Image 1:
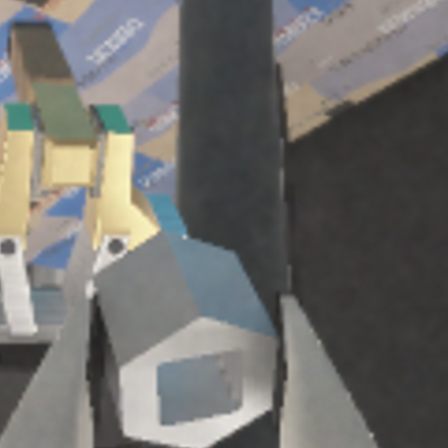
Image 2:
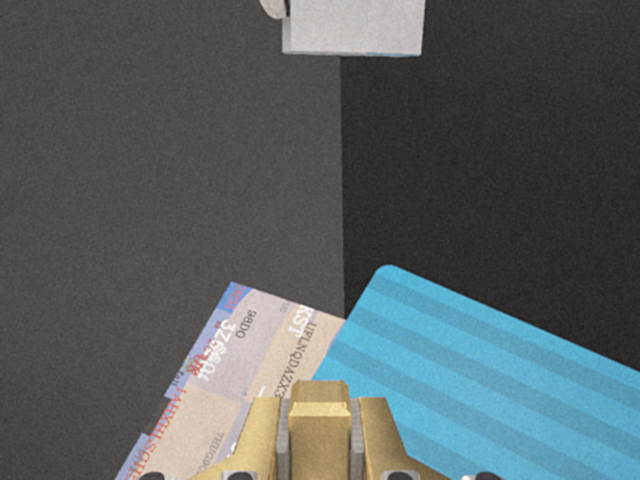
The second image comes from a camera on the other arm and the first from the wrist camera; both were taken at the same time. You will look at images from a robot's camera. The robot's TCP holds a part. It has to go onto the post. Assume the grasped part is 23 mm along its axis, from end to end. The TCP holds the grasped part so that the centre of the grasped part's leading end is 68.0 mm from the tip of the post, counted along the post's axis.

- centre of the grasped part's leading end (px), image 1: (164, 296)
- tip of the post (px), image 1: (72, 165)
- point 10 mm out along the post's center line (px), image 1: (78, 183)
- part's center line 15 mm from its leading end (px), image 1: (187, 355)
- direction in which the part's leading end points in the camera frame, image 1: [-0.26, -0.63, 0.73]
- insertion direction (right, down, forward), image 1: [-0.25, -0.56, 0.79]
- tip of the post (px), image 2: (320, 390)
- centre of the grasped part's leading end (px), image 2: (348, 54)
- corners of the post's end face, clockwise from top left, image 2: (296, 378), (343, 378), (345, 404), (294, 404)
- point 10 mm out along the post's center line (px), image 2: (320, 347)
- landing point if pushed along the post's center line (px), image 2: (344, 377)
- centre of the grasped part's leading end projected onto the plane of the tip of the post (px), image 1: (97, 143)
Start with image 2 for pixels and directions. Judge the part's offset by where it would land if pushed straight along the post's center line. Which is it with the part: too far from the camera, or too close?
Too far from the camera, 5.9 mm.
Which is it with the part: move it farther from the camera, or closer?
Move it closer to the camera, 5.9 mm.
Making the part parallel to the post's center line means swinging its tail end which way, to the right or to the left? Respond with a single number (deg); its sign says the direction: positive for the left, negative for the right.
1
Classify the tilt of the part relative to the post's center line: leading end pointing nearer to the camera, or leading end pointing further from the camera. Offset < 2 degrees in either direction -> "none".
further
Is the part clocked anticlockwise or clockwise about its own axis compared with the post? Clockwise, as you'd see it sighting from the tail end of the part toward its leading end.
anticlockwise
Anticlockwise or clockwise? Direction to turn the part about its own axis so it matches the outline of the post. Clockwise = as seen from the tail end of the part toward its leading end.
clockwise
